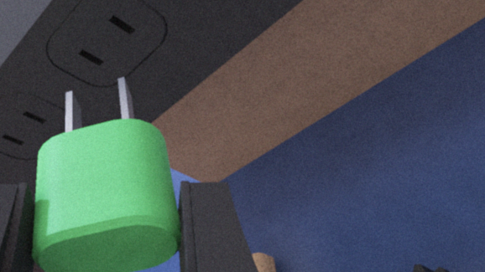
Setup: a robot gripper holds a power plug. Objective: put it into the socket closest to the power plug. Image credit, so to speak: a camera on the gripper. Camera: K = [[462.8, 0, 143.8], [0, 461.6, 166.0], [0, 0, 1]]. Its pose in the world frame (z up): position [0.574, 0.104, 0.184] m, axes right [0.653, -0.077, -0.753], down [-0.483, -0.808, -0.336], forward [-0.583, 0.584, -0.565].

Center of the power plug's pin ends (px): [99, 93]
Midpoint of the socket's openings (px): [106, 42]
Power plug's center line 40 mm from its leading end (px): [107, 237]
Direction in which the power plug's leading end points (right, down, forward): [-0.10, -0.76, 0.64]
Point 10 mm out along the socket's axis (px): [107, 69]
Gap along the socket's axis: 13.9 mm
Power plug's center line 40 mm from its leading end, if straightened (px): [103, 246]
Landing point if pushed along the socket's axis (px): [97, 54]

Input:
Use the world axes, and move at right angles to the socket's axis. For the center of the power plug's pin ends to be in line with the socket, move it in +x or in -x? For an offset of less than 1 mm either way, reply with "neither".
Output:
+x

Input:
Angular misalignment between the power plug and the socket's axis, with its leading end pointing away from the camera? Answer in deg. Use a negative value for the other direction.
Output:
4

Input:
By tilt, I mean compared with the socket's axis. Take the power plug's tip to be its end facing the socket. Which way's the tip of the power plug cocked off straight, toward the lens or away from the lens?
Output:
Away

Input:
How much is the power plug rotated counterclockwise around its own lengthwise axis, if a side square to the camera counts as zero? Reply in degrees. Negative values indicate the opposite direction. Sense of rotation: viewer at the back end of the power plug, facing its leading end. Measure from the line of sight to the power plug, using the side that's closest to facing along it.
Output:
16

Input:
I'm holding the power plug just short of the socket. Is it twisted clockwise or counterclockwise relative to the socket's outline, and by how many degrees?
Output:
Clockwise, 35 degrees.

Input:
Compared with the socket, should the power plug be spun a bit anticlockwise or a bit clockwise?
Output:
anticlockwise

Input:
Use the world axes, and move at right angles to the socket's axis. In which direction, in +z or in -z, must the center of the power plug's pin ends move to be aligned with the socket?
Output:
+z

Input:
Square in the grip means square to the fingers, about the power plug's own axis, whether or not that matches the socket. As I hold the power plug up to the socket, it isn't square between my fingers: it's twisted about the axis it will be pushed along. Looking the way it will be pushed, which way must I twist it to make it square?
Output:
Clockwise

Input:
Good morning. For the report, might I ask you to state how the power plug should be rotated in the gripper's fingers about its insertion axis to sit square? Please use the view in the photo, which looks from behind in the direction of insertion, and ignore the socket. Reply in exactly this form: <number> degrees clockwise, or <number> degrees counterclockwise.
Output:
14 degrees clockwise

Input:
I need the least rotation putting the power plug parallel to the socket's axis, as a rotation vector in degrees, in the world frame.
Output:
[2, 0, -4]

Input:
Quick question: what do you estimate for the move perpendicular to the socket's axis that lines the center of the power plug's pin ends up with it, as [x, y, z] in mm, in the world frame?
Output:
[4.5, 0.0, 0.8]

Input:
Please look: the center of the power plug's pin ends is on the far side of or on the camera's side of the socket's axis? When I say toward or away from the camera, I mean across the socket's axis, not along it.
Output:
Far side

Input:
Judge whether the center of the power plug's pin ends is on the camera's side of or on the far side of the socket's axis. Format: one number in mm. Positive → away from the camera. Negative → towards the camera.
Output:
4.0

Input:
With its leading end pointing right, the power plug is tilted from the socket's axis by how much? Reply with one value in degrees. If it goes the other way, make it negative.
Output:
-1

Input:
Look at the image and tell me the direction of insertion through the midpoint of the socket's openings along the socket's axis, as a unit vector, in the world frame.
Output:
[0.00, 1.00, 0.00]
